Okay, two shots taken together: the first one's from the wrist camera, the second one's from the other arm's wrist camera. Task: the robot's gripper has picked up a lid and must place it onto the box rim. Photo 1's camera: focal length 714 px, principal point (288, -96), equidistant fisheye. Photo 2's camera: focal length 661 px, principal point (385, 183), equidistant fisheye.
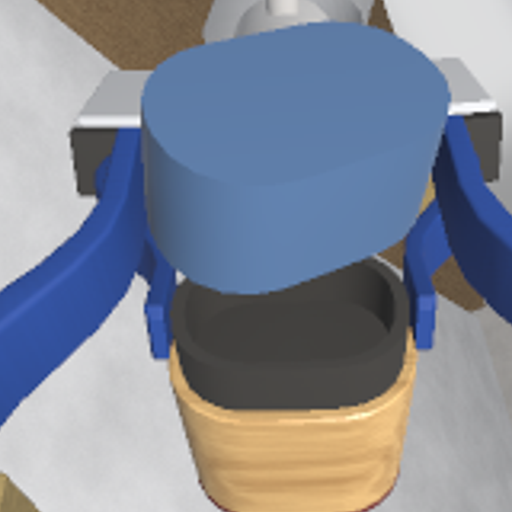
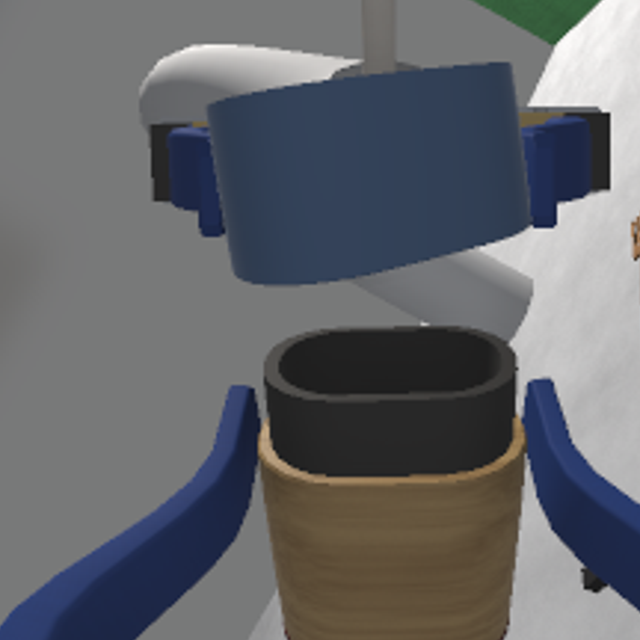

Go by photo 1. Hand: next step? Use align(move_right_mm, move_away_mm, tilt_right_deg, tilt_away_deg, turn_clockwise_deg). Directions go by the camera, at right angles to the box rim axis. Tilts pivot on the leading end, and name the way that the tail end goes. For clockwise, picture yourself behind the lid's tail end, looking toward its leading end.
align(-0.4, -5.5, -7, 6, 26)
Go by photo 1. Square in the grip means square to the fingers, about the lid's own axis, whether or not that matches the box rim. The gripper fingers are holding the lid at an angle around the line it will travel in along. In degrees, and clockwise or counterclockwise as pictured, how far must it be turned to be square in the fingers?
26.1 degrees, clockwise
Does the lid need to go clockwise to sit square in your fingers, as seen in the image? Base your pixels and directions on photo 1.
Yes
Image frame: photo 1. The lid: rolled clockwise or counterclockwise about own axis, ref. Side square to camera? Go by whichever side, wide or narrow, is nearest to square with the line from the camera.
Counterclockwise
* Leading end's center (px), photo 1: (286, 202)
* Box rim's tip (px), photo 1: (289, 307)
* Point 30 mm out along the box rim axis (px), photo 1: (283, 194)
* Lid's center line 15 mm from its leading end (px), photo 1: (294, 142)
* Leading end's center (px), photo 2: (385, 245)
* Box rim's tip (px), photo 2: (390, 359)
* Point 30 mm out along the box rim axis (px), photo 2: (386, 195)
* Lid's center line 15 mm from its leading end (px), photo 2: (371, 152)
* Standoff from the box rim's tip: 23 mm
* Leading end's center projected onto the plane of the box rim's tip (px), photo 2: (388, 373)
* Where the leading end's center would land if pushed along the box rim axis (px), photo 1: (290, 286)
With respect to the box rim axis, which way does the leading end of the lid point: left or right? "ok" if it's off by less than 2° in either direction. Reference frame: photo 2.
Right
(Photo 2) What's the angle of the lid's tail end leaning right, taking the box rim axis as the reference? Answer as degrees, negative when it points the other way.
-6.9
